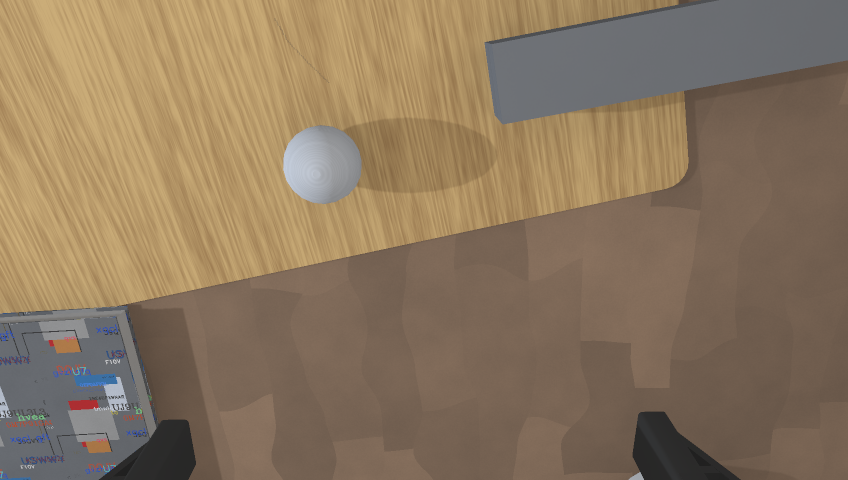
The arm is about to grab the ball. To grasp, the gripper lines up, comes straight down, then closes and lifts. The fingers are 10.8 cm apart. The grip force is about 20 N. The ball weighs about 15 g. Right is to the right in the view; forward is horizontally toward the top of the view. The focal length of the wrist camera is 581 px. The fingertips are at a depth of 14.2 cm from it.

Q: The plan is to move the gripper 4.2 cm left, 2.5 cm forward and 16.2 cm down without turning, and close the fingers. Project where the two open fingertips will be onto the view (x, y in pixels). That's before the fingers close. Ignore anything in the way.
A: (219, 177) and (439, 174)

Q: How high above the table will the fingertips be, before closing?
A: 0.8 cm

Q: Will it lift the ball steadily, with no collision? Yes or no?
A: Yes

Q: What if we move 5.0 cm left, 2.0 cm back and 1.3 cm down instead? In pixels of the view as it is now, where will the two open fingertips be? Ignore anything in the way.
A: (36, 470) and (428, 463)
